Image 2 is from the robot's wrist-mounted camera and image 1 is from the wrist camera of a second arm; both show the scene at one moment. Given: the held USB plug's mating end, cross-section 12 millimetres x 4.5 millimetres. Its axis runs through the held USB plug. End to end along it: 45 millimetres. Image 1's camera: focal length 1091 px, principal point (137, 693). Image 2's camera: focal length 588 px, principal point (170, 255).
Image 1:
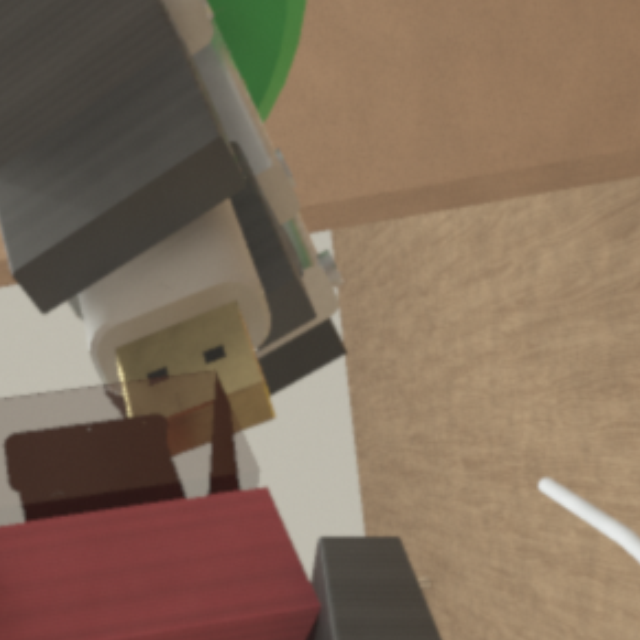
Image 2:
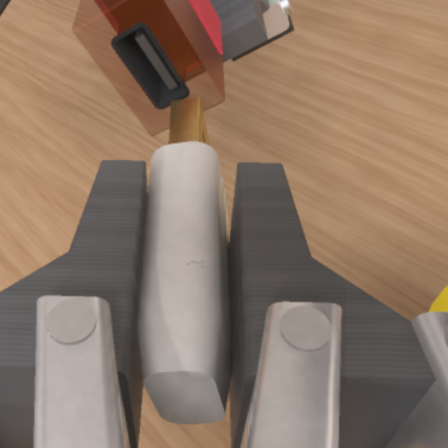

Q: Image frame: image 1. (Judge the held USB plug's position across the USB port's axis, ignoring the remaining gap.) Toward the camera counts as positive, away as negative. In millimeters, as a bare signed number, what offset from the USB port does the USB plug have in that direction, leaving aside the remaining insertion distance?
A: -3.8
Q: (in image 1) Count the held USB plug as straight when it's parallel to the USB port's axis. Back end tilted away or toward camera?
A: toward
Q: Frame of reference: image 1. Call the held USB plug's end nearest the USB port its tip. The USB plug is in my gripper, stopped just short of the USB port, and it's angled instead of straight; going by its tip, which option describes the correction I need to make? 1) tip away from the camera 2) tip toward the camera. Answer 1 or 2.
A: 2
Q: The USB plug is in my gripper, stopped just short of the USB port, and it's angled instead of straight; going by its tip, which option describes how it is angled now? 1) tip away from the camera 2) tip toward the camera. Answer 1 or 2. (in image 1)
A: 1
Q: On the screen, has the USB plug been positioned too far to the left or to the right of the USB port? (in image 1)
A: It has been positioned too far to the right.
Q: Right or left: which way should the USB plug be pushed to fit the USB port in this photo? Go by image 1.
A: It should be pushed to the left.
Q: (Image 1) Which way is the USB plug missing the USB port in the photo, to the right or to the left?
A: It's missing it to the right.
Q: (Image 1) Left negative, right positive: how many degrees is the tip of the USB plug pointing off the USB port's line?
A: -4°
